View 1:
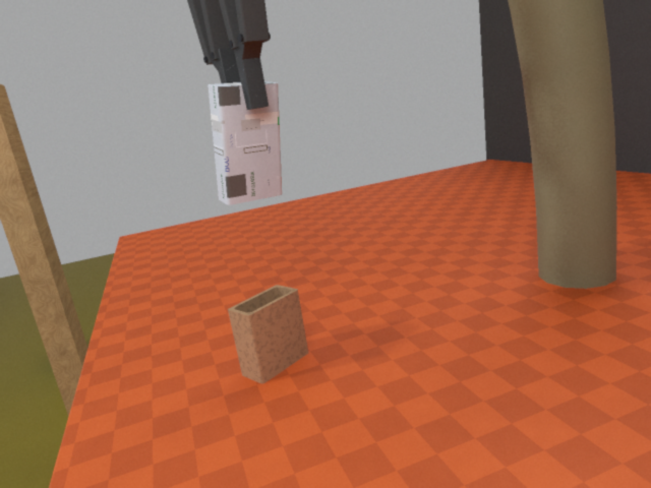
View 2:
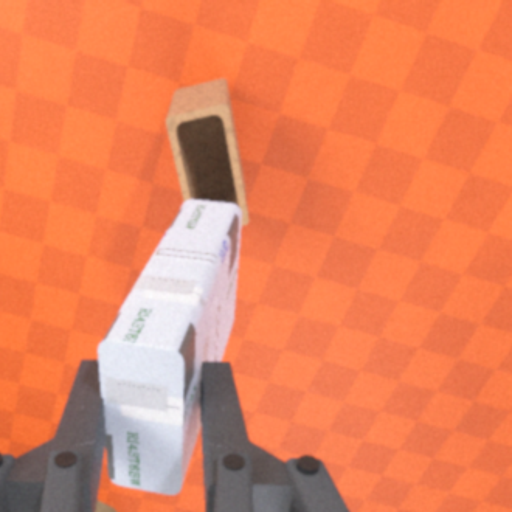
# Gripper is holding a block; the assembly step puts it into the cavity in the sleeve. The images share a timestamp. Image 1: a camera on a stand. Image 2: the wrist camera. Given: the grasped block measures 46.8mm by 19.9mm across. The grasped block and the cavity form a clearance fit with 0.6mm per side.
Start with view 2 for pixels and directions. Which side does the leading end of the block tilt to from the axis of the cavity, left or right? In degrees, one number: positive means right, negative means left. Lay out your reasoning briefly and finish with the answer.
Leading end at (208, 267)
50 mm back along its center line: (174, 348)
If it were straight, that would be at (206, 344)
The difference has a component of 32.3 px left
At about 3.58 px/mm, that's 32.3 / 3.58 = 9.0 mm
Its tail end leans asin(9.0 / 50) = 10° that way, so its leading end points right
=> +10
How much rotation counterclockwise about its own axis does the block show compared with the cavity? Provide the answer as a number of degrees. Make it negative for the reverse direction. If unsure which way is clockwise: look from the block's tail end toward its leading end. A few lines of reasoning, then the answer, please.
Across its leading end, its midline runs from (180, 263) to (237, 270)
Matched to the cavity, that would run from (181, 270) to (237, 264)
So it's rolled about 14° clockwise
=> -14
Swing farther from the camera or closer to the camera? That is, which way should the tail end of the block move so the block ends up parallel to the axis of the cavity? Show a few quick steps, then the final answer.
Leading end at (208, 267)
50 mm back along its center line: (174, 348)
If it were straight, that would be at (206, 344)
The difference has a component of 6.8 px farther from the camera
At about 3.03 px/mm, that's 6.8 / 3.03 = 2.2 mm
Its tail end leans asin(2.2 / 50) = 3° that way, so its leading end points closer to the camera
=> Closer
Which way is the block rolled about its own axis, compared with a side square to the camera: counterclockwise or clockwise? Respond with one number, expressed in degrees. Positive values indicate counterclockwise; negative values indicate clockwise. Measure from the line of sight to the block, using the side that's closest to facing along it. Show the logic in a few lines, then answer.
Across its leading end, its midline runs from (180, 263) to (237, 270)
Square to the camera, that would run from (182, 255) to (235, 278)
So it's rolled about 18° counterclockwise
=> +18
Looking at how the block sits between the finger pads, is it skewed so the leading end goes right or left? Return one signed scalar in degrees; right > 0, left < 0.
+13
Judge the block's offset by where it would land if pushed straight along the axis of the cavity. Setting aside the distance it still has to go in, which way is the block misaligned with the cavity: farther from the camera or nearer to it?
Farther
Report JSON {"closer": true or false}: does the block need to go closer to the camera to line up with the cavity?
{"closer": true}
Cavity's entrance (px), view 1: (263, 299)
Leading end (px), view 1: (250, 196)
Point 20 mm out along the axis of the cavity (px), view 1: (259, 276)
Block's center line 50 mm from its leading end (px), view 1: (246, 130)
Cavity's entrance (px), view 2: (208, 173)
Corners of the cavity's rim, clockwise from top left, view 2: (173, 123), (221, 112), (241, 219), (197, 228)
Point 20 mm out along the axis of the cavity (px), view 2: (208, 187)
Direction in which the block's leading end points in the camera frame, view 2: [0.24, -0.58, 0.78]
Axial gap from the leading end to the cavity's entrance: 83.3 mm
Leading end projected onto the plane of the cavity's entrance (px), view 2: (211, 187)
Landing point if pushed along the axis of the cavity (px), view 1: (269, 296)
